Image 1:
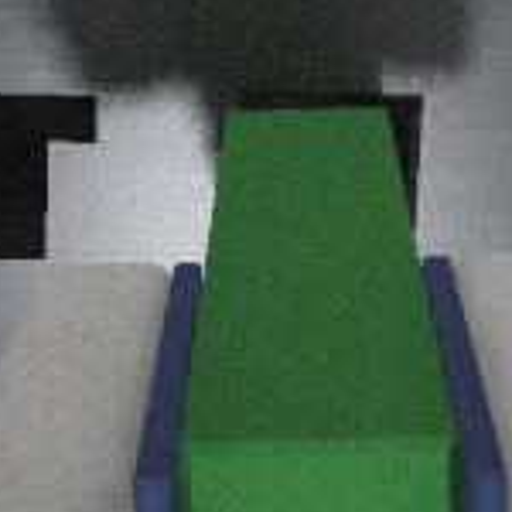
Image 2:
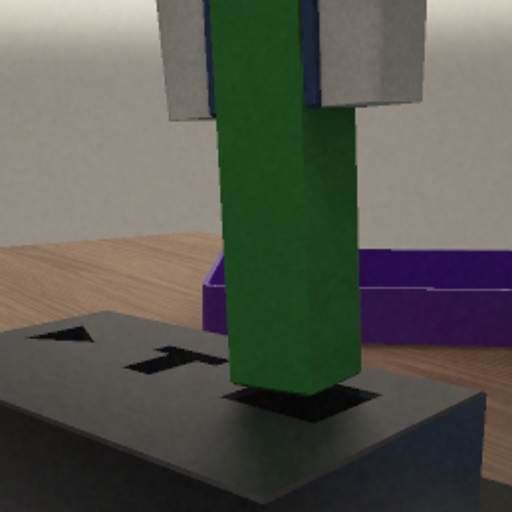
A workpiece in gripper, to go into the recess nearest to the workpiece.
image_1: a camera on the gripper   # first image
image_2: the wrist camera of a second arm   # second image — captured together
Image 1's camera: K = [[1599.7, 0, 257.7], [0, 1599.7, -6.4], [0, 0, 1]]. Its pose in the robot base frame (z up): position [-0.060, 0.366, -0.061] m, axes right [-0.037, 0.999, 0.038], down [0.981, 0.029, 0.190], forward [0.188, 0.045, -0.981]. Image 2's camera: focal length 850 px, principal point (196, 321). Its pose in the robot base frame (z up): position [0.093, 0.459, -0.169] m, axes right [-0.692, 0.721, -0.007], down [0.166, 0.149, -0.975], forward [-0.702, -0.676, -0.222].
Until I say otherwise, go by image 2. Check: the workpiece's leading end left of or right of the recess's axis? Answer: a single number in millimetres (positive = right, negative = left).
-0.8
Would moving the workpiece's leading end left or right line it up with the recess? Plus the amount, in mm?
0.8 mm right
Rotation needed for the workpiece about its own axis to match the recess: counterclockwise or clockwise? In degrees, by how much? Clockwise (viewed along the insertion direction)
4° clockwise
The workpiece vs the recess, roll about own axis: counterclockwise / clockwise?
counterclockwise
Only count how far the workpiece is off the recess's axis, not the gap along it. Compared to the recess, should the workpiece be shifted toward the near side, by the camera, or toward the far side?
Toward the near side, 1.5 mm.
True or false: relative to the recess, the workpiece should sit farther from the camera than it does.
False
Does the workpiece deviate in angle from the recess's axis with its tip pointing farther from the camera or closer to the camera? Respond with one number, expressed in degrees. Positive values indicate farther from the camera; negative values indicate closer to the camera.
-1
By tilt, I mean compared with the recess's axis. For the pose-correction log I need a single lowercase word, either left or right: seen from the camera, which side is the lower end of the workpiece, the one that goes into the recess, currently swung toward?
right
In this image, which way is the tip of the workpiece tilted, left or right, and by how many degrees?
Right, 3 degrees
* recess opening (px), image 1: (322, 184)
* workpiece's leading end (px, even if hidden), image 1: (308, 183)
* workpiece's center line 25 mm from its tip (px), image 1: (312, 282)
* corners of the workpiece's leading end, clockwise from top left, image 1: (232, 115), (380, 111), (383, 250), (238, 254)
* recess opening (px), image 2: (301, 395)
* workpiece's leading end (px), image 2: (296, 380)
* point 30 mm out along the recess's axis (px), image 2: (305, 208)
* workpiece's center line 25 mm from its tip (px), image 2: (290, 225)
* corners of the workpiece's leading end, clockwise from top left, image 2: (236, 385), (284, 365), (356, 374), (310, 396)
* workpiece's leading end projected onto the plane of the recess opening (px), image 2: (296, 392)
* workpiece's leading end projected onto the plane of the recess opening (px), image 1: (307, 177)
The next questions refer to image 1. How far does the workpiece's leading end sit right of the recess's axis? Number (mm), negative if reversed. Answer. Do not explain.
-1.3
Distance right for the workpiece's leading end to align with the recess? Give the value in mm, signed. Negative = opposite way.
1.3
